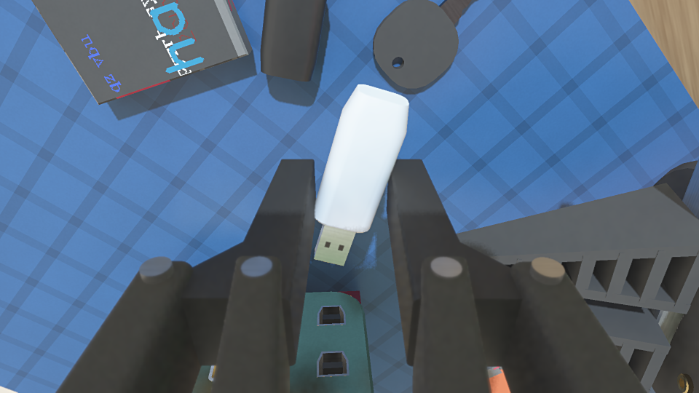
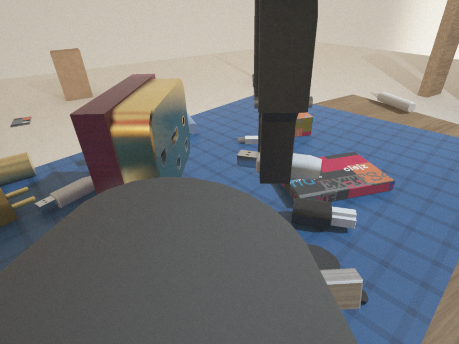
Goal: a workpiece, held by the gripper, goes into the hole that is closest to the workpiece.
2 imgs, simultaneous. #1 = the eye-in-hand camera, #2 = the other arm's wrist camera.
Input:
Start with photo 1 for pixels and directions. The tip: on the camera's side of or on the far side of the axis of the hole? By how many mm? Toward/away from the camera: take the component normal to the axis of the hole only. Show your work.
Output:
Photo 1: tip at [329, 254], hole at [332, 363]
Photo 2: tip at [238, 158], hole at [163, 157]
Let g be the gap along the axis, d the offset away from photo 1's camera, and s the offset to the right in photo 1
s ≈ 0.0 mm
In photo 1 it looks 27.1 mm out along the axis: 0.61 g + 0.79 d = 27.1
In photo 2 it looks 41.8 mm out along the axis: 0.96 g + 0.14 d - 0.25 s = 41.8
Solving: g = 43.4 mm, d = 0.8 mm
=> 0.8 mm to the far side
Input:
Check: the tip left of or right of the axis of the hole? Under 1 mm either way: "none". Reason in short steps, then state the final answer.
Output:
Tip at [329, 254], hole at [332, 363]
Gap along the axis ≈ 43.6 mm
Pushed straight in, it lands at [332, 361]
Its miss has a component of 0.1 px right
Scale that way ≈ 3.13 px/mm
Offset = 0.1 / 3.13 = 0.0 mm
=> none
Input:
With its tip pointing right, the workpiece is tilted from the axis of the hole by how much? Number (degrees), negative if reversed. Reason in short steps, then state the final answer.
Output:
Tip at [329, 254]
30 mm back along its center line: [362, 156]
If it were straight, that would be at [325, 151]
The difference has a component of 36.4 px right
At about 4.31 px/mm, that's 36.4 / 4.31 = 8.4 mm
Its rear end leans asin(8.4 / 30) = 16° that way, so its tip points left
=> -16
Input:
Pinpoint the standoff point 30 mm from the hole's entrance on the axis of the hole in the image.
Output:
[330, 293]
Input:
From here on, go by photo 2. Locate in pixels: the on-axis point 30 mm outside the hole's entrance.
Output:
[215, 157]
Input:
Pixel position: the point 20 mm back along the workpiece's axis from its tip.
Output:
[273, 162]
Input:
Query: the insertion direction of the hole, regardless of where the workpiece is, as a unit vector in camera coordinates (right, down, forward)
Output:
[-1.00, 0.00, 0.07]
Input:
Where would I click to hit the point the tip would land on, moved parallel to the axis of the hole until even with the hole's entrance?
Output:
[164, 158]
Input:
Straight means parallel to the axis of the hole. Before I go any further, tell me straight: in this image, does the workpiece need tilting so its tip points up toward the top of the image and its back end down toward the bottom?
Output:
No
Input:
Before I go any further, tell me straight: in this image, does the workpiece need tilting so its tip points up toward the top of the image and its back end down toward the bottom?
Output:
No
